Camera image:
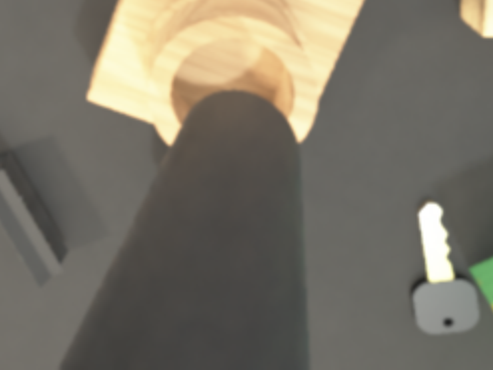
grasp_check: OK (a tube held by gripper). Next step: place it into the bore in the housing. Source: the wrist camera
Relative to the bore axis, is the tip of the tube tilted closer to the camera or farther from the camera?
farther
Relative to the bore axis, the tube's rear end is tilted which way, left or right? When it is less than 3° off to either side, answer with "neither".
left
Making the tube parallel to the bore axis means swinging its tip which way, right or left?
left
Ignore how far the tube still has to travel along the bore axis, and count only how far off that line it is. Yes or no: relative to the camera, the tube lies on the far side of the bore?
Yes
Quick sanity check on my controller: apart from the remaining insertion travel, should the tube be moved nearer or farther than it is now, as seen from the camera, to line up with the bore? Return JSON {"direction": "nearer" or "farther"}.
{"direction": "nearer"}
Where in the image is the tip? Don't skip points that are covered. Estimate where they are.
(237, 150)
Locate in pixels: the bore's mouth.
(231, 95)
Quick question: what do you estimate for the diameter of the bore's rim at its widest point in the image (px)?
125 px
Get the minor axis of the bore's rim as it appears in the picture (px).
113 px
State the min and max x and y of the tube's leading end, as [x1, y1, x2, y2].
[178, 89, 300, 212]
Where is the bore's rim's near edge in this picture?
(220, 38)
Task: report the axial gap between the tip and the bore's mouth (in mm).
18.1 mm
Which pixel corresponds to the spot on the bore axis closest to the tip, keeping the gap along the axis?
(239, 133)
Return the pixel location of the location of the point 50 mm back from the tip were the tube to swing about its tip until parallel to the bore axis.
(271, 323)
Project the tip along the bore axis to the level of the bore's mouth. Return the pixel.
(230, 111)
